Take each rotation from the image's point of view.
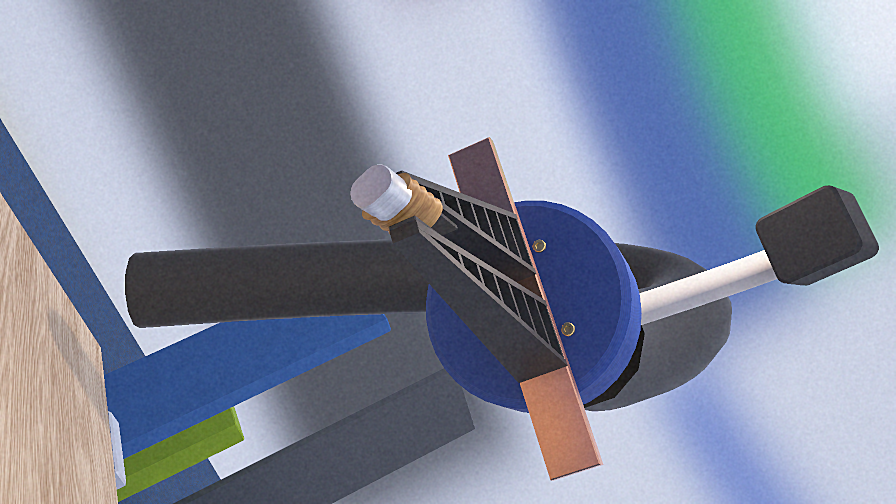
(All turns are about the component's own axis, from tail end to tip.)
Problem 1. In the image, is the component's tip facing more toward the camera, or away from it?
toward
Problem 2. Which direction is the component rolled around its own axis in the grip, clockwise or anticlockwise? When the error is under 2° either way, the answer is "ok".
anticlockwise
